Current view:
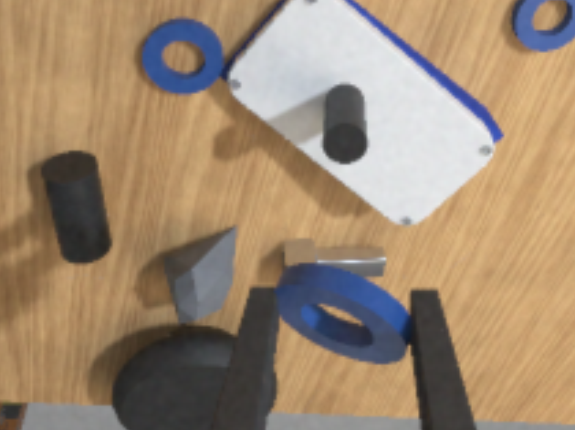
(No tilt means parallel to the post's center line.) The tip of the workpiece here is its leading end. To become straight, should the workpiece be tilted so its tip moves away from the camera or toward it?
It should be tilted so its tip moves away from the camera.
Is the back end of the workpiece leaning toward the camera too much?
No
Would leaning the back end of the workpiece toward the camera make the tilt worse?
No
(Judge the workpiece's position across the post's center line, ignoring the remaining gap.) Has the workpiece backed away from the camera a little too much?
No
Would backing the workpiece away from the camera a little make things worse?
No
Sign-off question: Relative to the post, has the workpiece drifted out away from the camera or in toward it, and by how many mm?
In toward the camera, 3 mm
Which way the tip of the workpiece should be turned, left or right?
It should be turned to the left.
